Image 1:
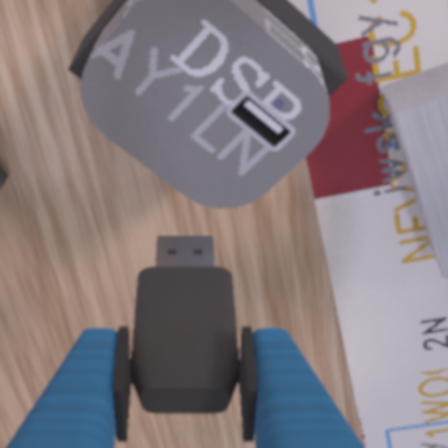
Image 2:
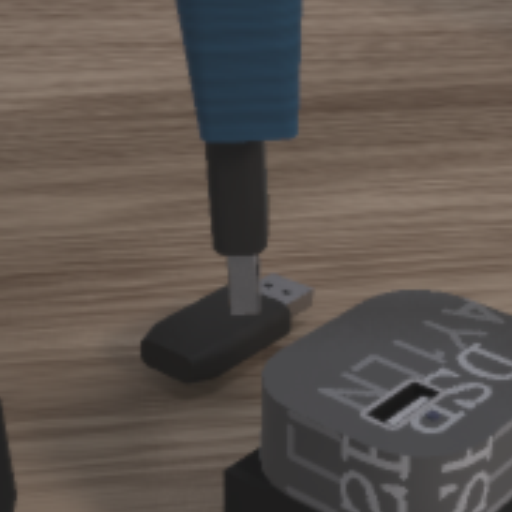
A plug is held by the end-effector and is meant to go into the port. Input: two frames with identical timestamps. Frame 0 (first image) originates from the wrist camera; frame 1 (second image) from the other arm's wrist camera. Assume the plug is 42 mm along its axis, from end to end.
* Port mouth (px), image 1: (260, 121)
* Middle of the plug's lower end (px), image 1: (185, 243)
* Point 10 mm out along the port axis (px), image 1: (262, 144)
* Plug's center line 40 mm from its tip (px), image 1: (185, 390)
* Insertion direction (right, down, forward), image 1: [0.05, -0.54, 0.84]
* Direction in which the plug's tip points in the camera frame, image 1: [0.00, -0.59, 0.81]
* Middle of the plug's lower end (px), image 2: (245, 295)
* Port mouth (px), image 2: (403, 403)
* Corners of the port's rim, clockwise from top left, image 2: (364, 414), (413, 381), (441, 392), (392, 427)
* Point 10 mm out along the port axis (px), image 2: (407, 345)
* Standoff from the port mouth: 9.9 mm
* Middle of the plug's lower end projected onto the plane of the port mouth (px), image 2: (245, 350)
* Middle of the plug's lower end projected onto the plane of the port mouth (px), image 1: (187, 218)

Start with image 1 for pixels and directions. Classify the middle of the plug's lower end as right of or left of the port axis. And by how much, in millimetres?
Left, 15.4 mm

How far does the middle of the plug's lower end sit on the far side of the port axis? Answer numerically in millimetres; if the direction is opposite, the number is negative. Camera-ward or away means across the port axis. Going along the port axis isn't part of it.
23.9

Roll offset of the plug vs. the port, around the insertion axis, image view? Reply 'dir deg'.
ccw 40

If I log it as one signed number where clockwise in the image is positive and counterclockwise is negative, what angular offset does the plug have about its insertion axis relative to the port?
-40°

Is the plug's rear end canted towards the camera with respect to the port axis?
No

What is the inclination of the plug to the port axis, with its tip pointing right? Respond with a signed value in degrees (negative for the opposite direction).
-3

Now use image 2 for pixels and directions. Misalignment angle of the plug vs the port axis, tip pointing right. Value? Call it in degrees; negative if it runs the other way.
3

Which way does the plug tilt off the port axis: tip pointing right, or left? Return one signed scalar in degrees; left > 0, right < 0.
-3

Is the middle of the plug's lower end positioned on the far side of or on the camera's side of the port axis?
Far side

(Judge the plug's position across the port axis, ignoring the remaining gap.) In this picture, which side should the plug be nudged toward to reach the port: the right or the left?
It should be nudged toward the right.

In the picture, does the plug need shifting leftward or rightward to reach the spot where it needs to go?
It needs shifting rightward.
